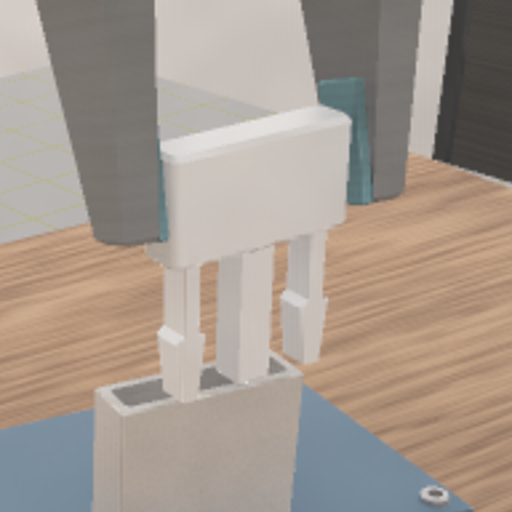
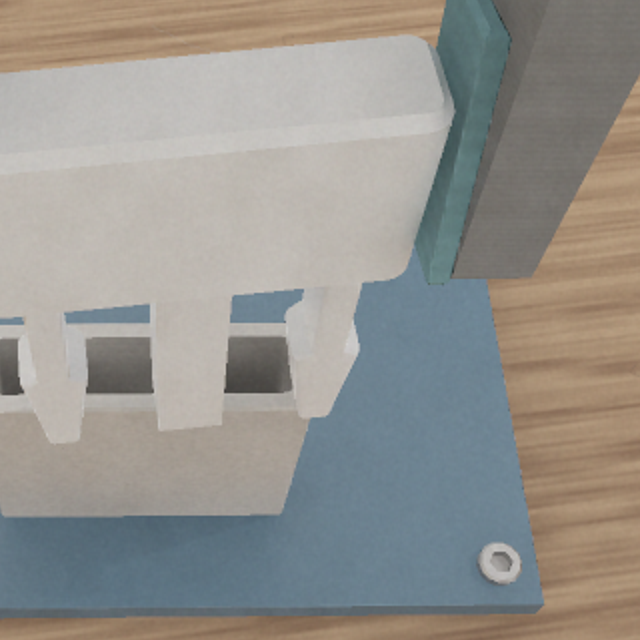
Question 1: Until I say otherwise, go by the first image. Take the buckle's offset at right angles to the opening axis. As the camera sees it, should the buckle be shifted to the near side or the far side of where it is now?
the far side
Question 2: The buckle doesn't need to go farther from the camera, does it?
Yes, it does.
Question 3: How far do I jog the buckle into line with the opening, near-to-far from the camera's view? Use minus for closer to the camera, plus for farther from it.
+3 mm
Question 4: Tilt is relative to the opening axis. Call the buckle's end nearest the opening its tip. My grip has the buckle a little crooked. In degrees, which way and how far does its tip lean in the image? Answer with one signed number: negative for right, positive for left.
-2°
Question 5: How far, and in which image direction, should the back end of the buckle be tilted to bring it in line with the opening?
2° to the right
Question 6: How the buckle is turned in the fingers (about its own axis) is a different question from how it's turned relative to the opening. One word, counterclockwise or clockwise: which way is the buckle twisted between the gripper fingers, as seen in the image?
counterclockwise
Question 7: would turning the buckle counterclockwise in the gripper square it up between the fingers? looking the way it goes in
no
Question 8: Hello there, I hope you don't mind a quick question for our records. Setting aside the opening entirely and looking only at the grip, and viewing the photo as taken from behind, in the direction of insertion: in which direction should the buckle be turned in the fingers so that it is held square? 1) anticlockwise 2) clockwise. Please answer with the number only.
2
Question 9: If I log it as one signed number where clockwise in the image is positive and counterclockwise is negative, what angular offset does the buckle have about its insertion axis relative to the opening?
-5°
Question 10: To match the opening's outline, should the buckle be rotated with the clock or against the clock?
with
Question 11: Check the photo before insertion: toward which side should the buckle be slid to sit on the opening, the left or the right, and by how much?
The left, 8 mm
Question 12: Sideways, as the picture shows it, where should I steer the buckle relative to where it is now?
Further left
